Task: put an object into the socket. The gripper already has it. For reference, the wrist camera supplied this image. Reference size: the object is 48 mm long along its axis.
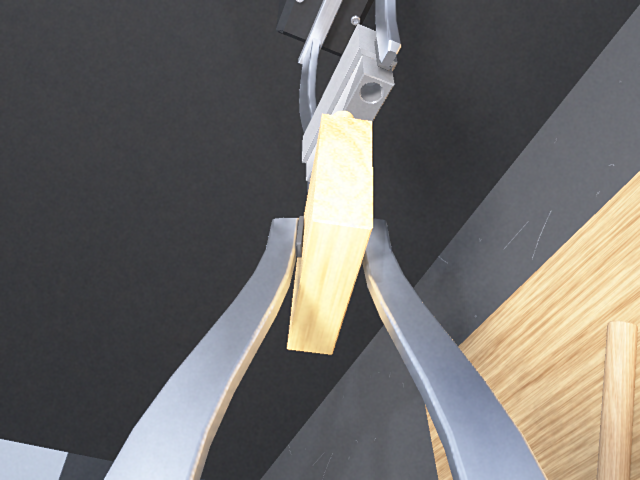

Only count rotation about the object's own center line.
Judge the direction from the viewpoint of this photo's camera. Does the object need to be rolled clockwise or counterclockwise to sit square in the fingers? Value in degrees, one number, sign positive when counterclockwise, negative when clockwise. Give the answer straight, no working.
9
